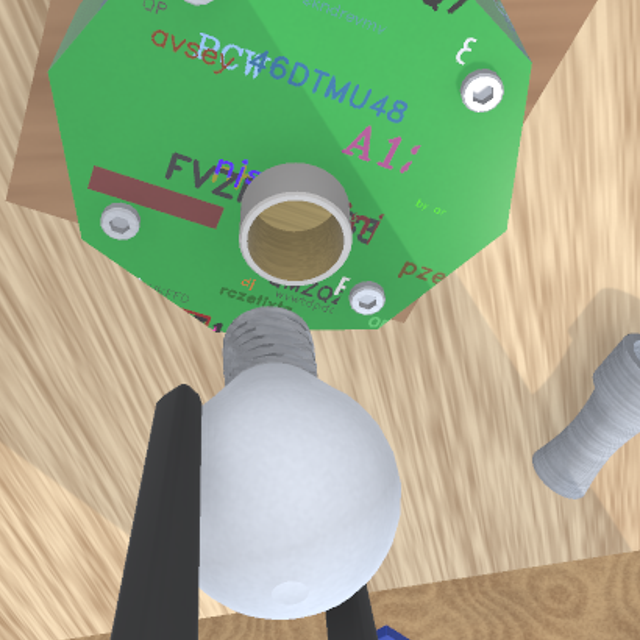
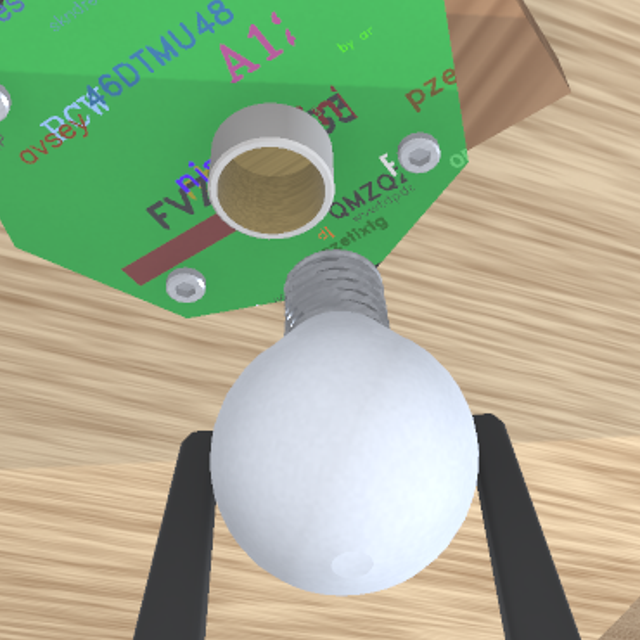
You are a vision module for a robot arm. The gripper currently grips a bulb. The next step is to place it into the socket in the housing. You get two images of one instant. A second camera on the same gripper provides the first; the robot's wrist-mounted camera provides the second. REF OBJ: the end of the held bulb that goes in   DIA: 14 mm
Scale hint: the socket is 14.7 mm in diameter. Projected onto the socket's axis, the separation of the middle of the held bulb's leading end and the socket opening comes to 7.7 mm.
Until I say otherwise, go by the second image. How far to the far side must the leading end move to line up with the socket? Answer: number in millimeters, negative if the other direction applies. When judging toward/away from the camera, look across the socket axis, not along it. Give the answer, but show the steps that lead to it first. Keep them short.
The second image: leading end at [334, 287], socket at [271, 191]
The first image: leading end at [267, 340], socket at [295, 242]
Let g be the gap along the axis, d the offset away from the second image's camera, and s the offset to the right in the second image
s ≈ 8.4 mm
In the second image it looks 12.9 mm out along the axis: 0.59 g + 0.8 d - 0.04 s = 12.9
In the first image it looks -4.6 mm across the axis (right is positive): -0.84 d + 0.54 s = -4.6
Solving: g = 7.7 mm, d = 10.9 mm
So: -10.9
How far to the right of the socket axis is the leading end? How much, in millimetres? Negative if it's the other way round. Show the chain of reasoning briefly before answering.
Leading end at [334, 287], socket at [271, 191]
Gap along the axis ≈ 7.7 mm
Pushed straight in, it lands at [332, 252]
Its miss has a component of 60.0 px right
Scale that way ≈ 7.17 px/mm
Offset = 60.0 / 7.17 = 8.4 mm
So: 8.4
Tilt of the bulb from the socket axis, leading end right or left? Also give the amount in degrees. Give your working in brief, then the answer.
Leading end at [334, 287]
30 mm back along its center line: [344, 445]
If it were straight, that would be at [342, 459]
The difference has a component of 1.6 px right
At about 8.68 px/mm, that's 1.6 / 8.68 = 0.2 mm
Its rear end leans asin(0.2 / 30) = 0° that way
So: 0°
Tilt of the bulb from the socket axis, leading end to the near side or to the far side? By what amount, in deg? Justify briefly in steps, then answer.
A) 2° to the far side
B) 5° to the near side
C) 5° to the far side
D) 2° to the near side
Leading end at [334, 287]
30 mm back along its center line: [344, 445]
If it were straight, that would be at [342, 459]
The difference has a component of 13.2 px to the near side
At about 5.56 px/mm, that's 13.2 / 5.56 = 2.4 mm
Its rear end leans asin(2.4 / 30) = 5° that way, so its leading end points to the far side
So: C
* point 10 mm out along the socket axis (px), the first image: [296, 281]
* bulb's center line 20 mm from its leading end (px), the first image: [275, 430]
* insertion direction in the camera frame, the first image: [-0.02, -0.64, 0.77]
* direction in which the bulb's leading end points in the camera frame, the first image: [-0.09, -0.60, 0.79]
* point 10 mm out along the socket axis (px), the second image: [270, 238]
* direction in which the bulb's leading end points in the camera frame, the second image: [-0.09, -0.59, 0.80]
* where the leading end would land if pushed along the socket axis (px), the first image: [268, 309]
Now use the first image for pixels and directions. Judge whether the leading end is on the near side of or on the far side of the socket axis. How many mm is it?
13.0 mm to the far side
